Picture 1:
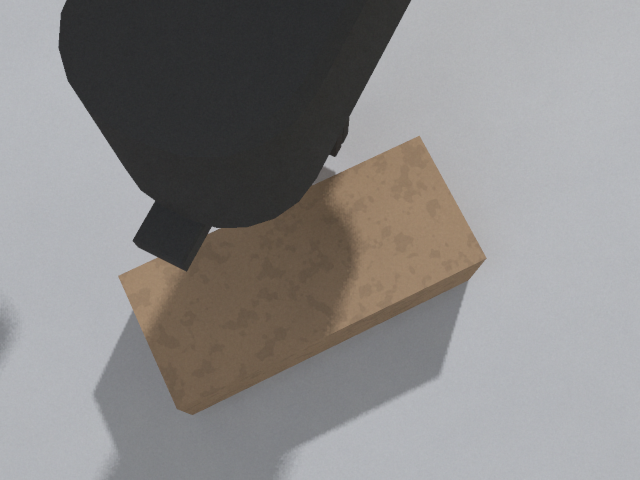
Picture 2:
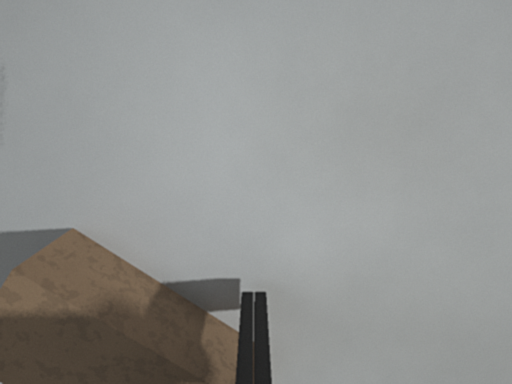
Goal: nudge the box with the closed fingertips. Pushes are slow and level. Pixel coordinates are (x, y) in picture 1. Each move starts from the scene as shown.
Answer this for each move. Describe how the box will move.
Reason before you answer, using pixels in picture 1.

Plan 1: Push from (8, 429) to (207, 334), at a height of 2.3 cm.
Center of mass: (303, 278)
Looking along the push, its line passes 0.4 cm right of the center of mass.
That leaves almost no lever to turn it.
Answer: It slides along with almost no turn.

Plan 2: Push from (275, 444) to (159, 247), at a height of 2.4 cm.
Center of mass: (303, 278)
Looking along the push, its line passes 3.0 cm left of the center of mass.
Pushing on the left turns it clockwise.
Answer: It slides, and turns clockwise by about 45° (seen from above).

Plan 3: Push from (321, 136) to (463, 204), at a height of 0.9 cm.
Center of mass: (303, 278)
Looking along the push, its line passes 4.2 cm left of the center of mass.
Pushing on the left turns it clockwise.
Answer: It slides, and turns clockwise by about 20° (seen from above).

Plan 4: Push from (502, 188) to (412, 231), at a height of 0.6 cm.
Center of mass: (303, 278)
The line of the push goes through the center of mass.
That leaves almost no lever to turn it.
Answer: It slides along with almost no turn.

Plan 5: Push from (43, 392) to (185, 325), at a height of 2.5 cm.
Center of mass: (303, 278)
The line of the push goes through the center of mass.
That leaves almost no lever to turn it.
Answer: It slides along with almost no turn.

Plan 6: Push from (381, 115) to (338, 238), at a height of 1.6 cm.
Center of mass: (303, 278)
Looking along the push, its line passes 0.6 cm left of the center of mass.
Pushing on the left turns it clockwise.
Answer: It slides, and turns clockwise by about 25° (seen from above).

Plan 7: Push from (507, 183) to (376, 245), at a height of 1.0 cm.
Center of mass: (303, 278)
The line of the push goes through the center of mass.
That leaves almost no lever to turn it.
Answer: It slides along with almost no turn.

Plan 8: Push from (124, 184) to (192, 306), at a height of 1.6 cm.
Center of mass: (303, 278)
Looking along the push, its line passes 3.1 cm right of the center of mass.
Pushing on the right turns it counterclockwise.
Answer: It slides, and turns counterclockwise by about 20° (seen from above).
